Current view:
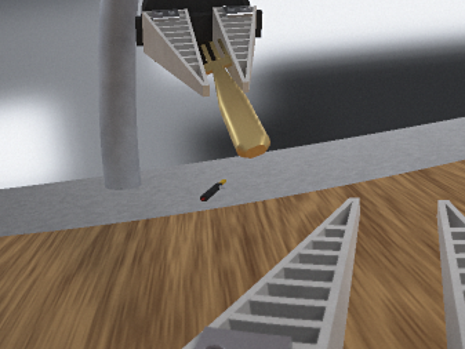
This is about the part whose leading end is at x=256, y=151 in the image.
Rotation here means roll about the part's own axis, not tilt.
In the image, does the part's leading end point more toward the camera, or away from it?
Toward
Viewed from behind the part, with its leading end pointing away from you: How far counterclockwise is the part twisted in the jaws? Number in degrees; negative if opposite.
-16.6
